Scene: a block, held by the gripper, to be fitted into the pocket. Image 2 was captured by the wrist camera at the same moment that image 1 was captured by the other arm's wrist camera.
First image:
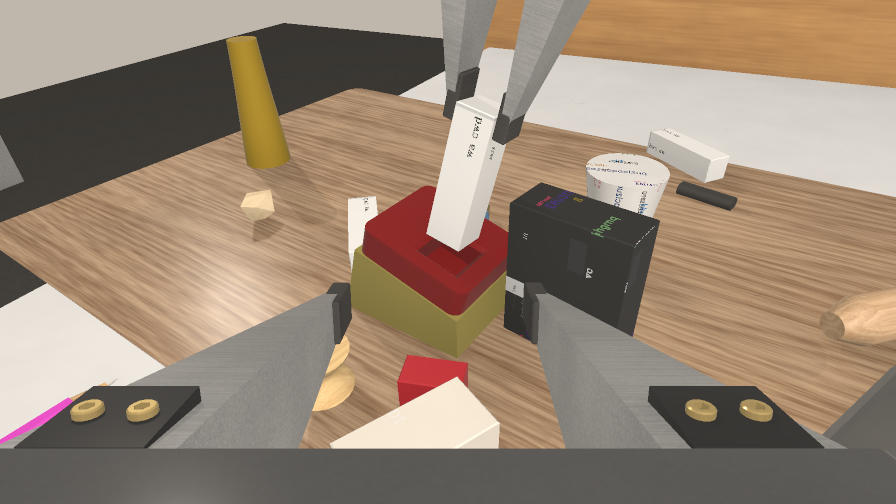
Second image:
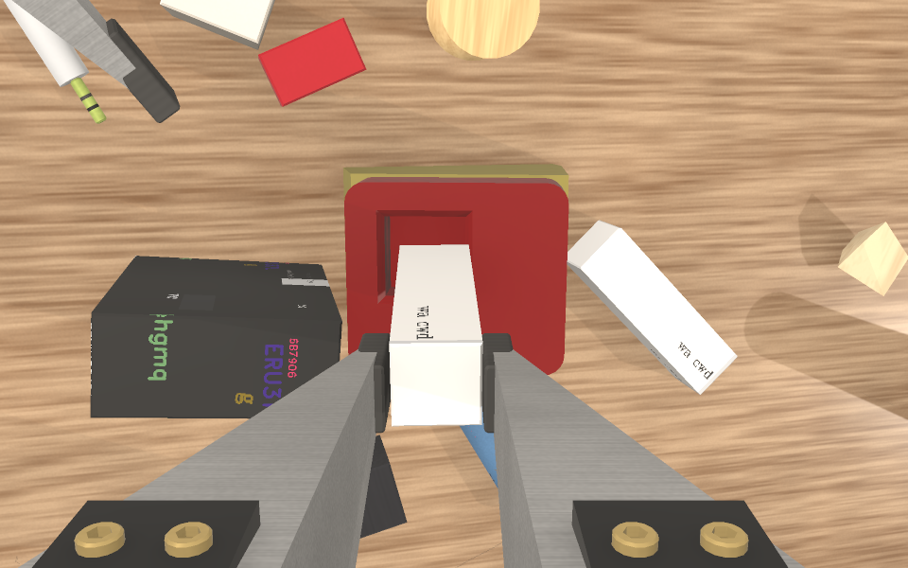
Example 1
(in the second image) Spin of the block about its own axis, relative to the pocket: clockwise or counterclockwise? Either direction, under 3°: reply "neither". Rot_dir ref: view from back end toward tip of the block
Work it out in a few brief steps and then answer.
Across its tip, its midline runs from (402, 277) to (466, 276)
Matched to the pocket, that would run from (402, 277) to (466, 276)
So it's rolled about 0°
=> neither
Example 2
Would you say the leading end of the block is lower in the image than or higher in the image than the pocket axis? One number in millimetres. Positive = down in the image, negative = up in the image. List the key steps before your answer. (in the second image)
Tip at (434, 276), pocket at (424, 258)
Gap along the axis ≈ 3.4 mm
Pushed straight in, it lands at (435, 274)
Its miss has a component of 16.2 px down in the image
Scale that way ≈ 3.44 px/mm
Offset = 16.2 / 3.44 = 4.7 mm
=> 4.7
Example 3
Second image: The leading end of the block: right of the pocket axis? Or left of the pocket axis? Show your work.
Tip at (434, 276), pocket at (424, 258)
Gap along the axis ≈ 3.4 mm
Pushed straight in, it lands at (435, 274)
Its miss has a component of 11.0 px right
Scale that way ≈ 3.49 px/mm
Offset = 11.0 / 3.49 = 3.2 mm
=> right
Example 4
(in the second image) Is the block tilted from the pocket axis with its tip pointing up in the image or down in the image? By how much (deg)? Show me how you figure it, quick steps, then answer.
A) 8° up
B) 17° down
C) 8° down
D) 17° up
Tip at (434, 276)
50 mm back along its center line: (435, 351)
If it were straight, that would be at (416, 322)
The difference has a component of 28.8 px down in the image
At about 4.27 px/mm, that's 28.8 / 4.27 = 6.7 mm
Its back end leans asin(6.7 / 50) = 8° that way, so its tip points up in the image
=> A
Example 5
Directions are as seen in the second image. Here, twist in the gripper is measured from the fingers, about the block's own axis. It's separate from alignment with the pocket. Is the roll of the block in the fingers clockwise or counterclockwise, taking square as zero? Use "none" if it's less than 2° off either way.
none
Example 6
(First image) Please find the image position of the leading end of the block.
(452, 236)
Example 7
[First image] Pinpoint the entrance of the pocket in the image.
(450, 249)
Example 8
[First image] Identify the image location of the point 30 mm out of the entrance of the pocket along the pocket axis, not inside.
(464, 201)
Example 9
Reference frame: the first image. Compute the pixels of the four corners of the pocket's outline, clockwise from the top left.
(418, 247), (445, 226), (482, 250), (456, 273)
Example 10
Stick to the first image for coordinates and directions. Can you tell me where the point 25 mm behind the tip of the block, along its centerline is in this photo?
(464, 192)
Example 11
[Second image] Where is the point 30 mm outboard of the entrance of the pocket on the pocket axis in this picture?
(413, 280)
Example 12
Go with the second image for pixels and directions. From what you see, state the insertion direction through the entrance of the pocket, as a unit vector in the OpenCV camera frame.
[0.06, -0.21, 0.97]
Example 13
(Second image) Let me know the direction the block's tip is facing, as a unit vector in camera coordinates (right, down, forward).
[-0.03, -0.34, 0.94]
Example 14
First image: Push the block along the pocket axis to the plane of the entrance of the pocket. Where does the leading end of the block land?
(451, 241)
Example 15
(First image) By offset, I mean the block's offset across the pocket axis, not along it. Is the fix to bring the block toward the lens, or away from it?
Toward the lens, 5.6 mm.
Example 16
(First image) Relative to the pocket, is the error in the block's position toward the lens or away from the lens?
Away from the lens
